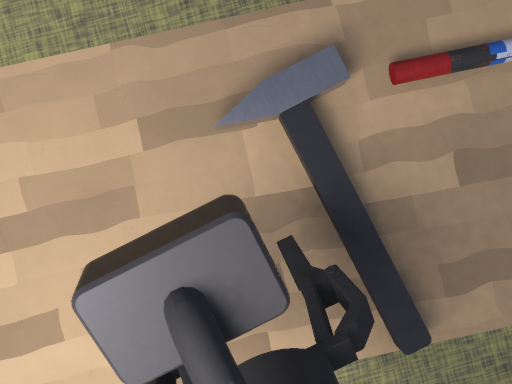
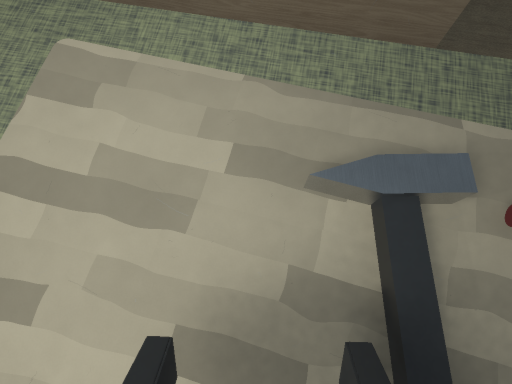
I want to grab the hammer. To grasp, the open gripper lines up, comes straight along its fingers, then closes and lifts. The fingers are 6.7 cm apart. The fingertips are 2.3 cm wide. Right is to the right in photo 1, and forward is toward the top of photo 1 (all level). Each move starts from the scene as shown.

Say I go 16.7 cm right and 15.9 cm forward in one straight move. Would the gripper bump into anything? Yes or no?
No

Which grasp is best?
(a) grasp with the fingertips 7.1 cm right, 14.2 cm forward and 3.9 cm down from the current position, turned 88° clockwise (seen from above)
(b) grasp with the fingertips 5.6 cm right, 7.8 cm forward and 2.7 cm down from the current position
(a)

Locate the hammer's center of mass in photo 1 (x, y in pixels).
[296, 106]

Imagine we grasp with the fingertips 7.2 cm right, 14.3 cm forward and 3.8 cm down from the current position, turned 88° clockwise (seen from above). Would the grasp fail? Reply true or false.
false

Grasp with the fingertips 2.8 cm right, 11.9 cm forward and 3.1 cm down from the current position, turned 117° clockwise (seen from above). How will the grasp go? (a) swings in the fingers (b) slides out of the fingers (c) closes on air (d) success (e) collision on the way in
b

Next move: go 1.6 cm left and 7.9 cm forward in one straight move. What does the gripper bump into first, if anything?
Nothing

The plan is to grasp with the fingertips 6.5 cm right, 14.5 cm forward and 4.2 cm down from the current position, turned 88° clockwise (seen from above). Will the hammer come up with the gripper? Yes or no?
Yes

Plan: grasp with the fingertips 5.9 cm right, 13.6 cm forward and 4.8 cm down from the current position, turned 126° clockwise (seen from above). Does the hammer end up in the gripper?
No

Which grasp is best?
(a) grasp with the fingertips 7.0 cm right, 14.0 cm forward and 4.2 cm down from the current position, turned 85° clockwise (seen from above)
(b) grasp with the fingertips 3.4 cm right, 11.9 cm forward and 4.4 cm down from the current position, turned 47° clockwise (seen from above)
(a)
